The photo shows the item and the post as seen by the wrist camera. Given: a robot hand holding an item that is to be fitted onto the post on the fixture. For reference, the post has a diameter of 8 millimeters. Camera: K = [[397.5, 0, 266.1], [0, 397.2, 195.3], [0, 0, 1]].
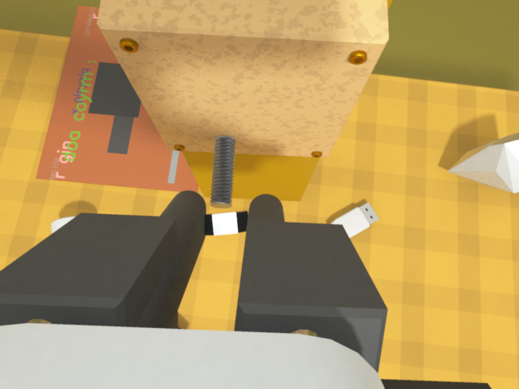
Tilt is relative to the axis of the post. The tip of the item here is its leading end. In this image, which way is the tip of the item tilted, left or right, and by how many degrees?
Left, 9 degrees

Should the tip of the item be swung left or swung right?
It should be swung right.

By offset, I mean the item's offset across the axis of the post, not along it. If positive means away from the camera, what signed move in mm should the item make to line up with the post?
+7 mm

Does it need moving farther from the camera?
Yes.

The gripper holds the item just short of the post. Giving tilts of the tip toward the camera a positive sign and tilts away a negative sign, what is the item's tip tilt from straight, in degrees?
+12°

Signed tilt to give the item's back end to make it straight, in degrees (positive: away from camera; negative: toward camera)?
-12°

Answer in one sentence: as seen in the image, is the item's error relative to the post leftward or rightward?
Its error is rightward.
